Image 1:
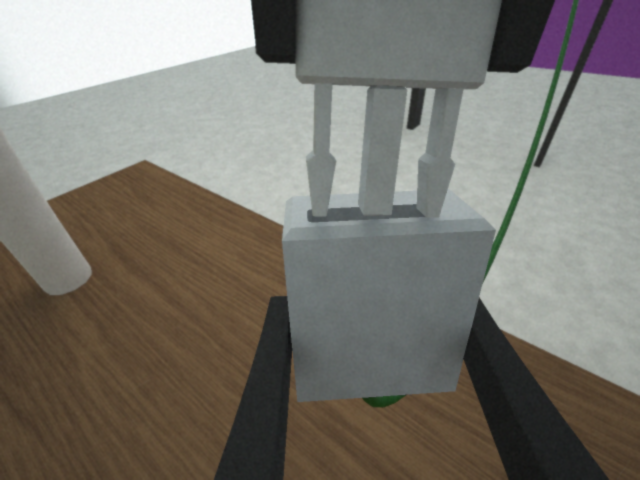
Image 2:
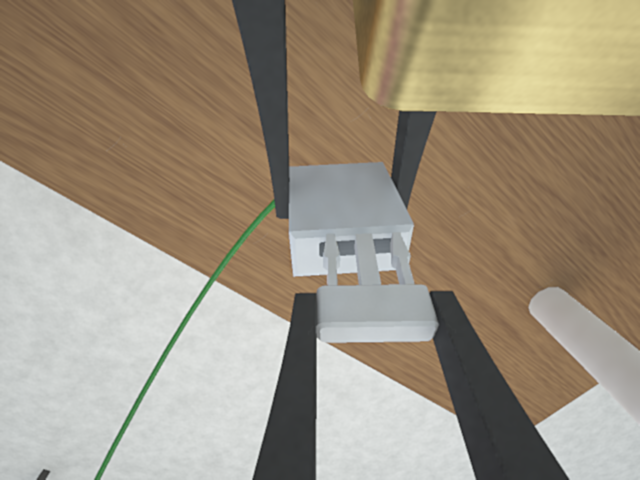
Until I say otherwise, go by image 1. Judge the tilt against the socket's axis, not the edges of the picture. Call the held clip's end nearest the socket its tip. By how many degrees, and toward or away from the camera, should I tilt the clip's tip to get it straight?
5.0 degrees, away from the camera.
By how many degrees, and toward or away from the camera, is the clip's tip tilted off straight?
5.0 degrees, toward the camera.
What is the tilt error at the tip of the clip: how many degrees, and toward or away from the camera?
5.0° toward the camera
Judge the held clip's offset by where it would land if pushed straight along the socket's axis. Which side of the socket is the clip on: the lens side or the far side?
the lens side
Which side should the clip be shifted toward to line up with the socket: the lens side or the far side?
the far side
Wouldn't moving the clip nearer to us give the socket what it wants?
No
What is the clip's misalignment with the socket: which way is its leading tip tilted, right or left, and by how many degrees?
Left, 2.7 degrees
